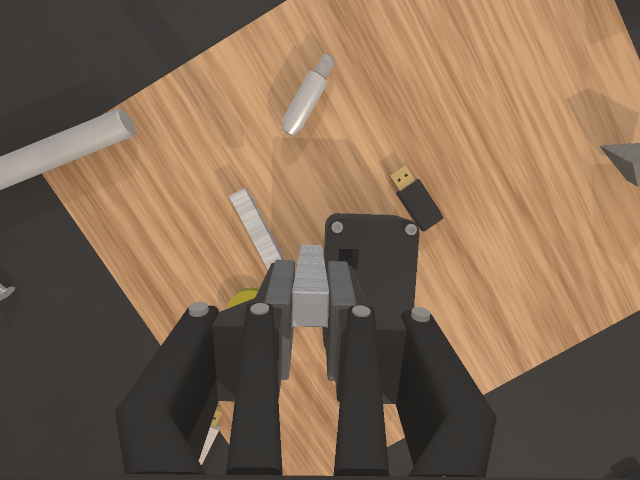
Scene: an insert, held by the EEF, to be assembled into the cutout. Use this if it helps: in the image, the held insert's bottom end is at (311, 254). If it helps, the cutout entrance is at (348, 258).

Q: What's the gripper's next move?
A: Shift the insert 21.8 mm right and 5.0 mm toward the bottom of the picture. Then push it straight in.
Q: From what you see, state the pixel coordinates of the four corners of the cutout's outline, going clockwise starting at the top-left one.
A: (339, 248), (359, 249), (358, 268), (338, 268)
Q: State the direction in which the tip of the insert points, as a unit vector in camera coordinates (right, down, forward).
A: [-0.02, -0.13, 0.99]
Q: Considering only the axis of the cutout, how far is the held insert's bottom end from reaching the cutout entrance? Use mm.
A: Hard to tell from nearly end-on: roughly 0 to 22 mm. A look from the side would help.
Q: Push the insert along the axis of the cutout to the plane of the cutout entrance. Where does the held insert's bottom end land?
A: (311, 250)
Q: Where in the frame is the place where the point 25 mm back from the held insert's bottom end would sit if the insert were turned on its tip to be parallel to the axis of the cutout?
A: (311, 264)
